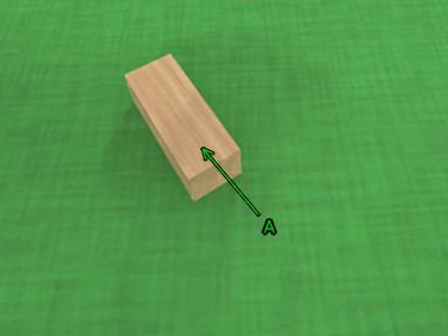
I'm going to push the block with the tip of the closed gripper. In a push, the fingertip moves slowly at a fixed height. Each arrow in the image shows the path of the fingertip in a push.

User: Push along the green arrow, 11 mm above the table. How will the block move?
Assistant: It slides along with almost no turn.
